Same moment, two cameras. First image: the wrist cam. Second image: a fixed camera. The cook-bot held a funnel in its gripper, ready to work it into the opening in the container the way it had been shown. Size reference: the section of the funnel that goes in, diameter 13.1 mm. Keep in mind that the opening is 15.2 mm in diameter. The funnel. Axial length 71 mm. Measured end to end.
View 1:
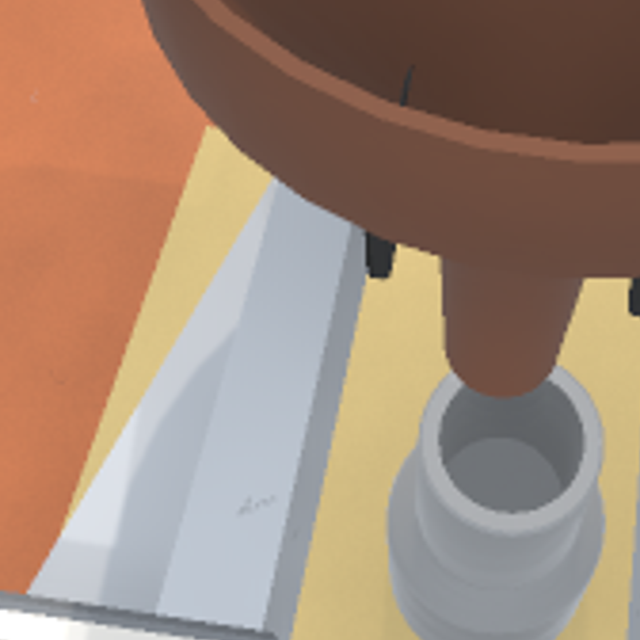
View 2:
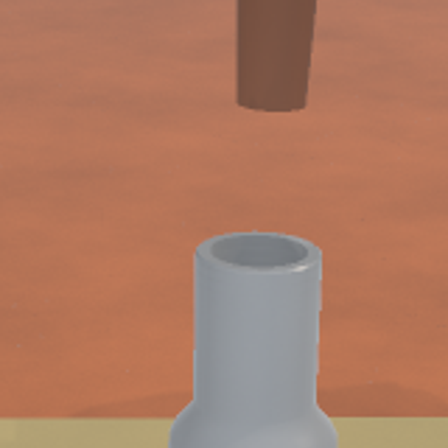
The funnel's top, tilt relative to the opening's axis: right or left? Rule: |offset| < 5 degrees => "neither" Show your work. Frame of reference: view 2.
Bottom at [271, 103]
10 mm back along its center line: [274, 36]
If it were straight, that would be at [273, 36]
The difference has a component of 1.7 px right
At about 6.81 px/mm, that's 1.7 / 6.81 = 0.2 mm
Its top leans asin(0.2 / 10) = 1° that way, so its bottom points left
So: neither
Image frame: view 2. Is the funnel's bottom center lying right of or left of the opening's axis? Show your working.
Bottom at [271, 103], opening at [258, 250]
Gap along the axis ≈ 22.3 mm
Pushed straight in, it lands at [266, 245]
Its miss has a component of 7.6 px right
Scale that way ≈ 6.52 px/mm
Offset = 7.6 / 6.52 = 1.2 mm
So: Right
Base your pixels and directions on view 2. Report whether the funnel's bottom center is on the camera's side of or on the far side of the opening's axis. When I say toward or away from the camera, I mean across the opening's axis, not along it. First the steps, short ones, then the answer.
View 2: bottom at [271, 103], opening at [258, 250]
View 1: bottom at [501, 342], opening at [511, 438]
Let g be the gap along the axis, d the offset away from view 2's camera, and s the offset to the right in view 2
s ≈ 1.2 mm
In view 2 it looks 22.0 mm out along the axis: 0.95 g + 0.32 d = 22.0
In view 1 it looks -2.6 mm across the axis (right is positive): -1.0 d + 0.08 s = -2.6
Solving: g = 22.2 mm, d = 2.7 mm
So: Far side
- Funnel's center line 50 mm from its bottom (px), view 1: [548, 12]
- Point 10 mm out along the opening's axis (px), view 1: [518, 407]
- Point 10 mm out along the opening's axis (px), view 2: [260, 187]
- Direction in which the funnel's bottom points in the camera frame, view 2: [-0.05, 0.92, 0.38]
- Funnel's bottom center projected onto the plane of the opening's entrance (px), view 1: [490, 421]
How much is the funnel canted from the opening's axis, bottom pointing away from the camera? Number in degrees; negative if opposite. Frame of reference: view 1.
-1
